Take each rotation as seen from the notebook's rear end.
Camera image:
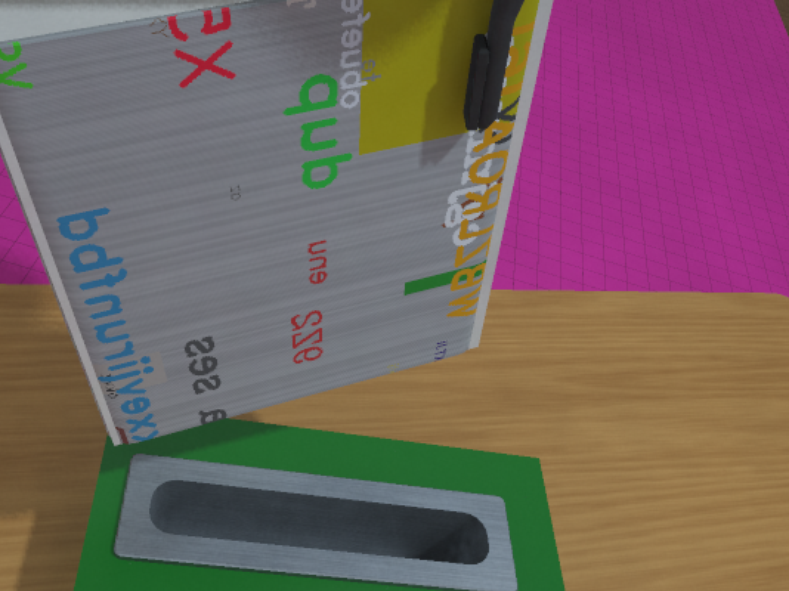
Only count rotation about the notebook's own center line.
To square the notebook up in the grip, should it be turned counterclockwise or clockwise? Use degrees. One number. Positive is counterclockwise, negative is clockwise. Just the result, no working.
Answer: -18.9

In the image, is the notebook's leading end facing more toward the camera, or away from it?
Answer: away

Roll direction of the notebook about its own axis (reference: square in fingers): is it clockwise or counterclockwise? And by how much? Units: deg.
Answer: 18.9 degrees counterclockwise
